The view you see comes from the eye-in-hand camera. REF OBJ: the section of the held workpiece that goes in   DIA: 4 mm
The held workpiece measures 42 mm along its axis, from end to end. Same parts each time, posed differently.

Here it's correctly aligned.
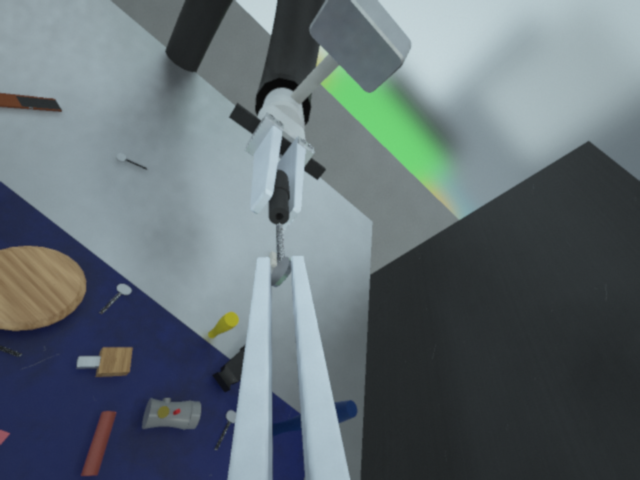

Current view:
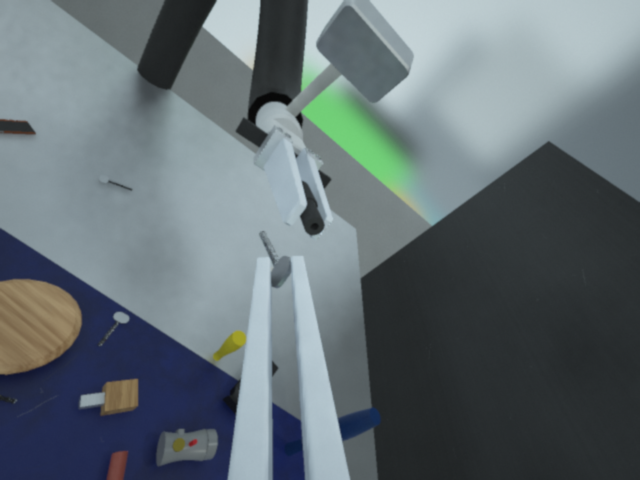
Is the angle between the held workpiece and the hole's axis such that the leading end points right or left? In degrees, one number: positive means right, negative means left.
-9

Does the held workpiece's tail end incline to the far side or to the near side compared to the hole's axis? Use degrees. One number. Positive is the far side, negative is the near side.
-1

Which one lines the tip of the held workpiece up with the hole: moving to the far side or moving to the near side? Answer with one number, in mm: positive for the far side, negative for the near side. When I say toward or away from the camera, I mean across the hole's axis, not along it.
6.2

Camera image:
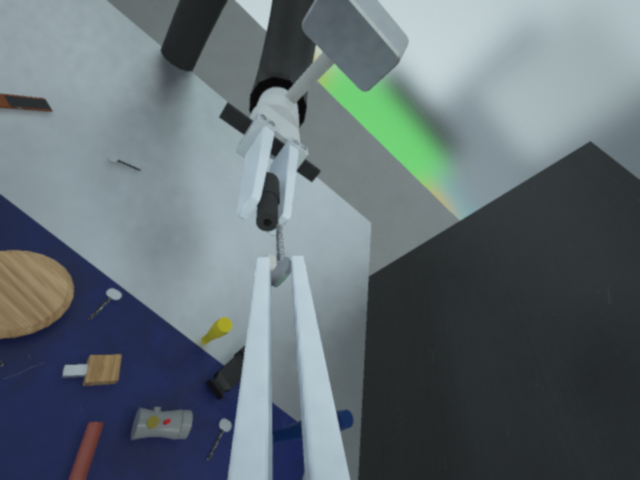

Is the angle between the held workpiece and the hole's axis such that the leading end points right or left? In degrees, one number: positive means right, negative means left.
0

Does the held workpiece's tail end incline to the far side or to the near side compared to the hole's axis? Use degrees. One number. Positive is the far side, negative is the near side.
0

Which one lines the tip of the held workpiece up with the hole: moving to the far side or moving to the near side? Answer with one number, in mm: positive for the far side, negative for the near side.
-2.4
